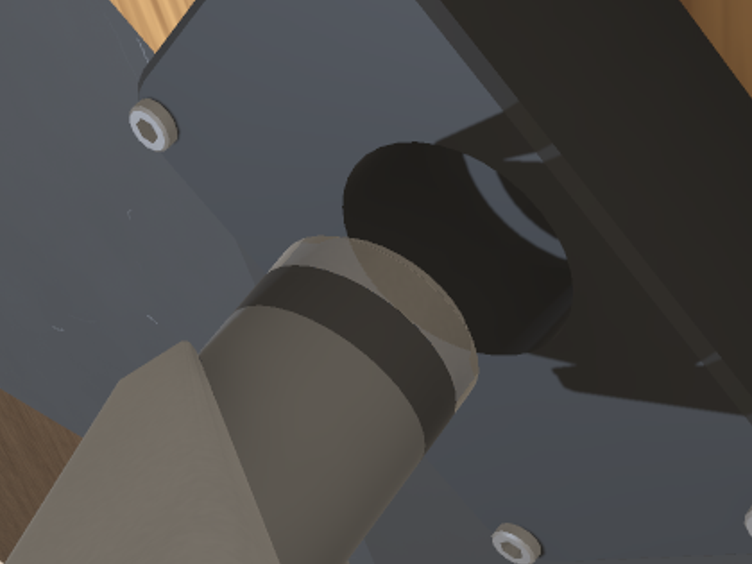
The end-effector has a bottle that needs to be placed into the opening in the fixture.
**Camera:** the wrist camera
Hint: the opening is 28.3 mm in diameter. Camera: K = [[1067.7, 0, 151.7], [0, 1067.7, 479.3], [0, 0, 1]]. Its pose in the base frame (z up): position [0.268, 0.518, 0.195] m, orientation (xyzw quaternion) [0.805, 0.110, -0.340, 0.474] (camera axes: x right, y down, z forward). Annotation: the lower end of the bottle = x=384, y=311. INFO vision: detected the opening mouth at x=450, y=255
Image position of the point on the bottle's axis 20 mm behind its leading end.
x=277, y=447

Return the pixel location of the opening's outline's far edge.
x=399, y=310

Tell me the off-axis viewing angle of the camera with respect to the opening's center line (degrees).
52.5°

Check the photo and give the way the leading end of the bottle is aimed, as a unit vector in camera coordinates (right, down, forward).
[0.61, -0.74, 0.28]

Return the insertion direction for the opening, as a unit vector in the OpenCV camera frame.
[0.65, -0.69, 0.32]

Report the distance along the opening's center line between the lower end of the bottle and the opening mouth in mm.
9.3 mm

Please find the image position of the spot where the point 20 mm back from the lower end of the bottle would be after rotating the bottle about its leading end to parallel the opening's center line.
x=269, y=437

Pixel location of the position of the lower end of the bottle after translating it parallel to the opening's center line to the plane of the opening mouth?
x=433, y=257

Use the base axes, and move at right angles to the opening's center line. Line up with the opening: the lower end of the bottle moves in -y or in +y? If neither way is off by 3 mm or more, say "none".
none

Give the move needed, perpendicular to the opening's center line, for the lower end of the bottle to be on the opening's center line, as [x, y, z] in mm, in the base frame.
[1.9, 1.5, 0.0]

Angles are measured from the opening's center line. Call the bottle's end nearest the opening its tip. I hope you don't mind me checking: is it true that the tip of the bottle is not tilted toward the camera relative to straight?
No

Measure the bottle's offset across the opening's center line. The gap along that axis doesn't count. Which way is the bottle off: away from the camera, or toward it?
away

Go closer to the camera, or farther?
Closer.

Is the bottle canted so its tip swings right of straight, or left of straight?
Left

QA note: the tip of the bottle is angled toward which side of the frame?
Left

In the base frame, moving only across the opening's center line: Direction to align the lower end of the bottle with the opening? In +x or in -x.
+x
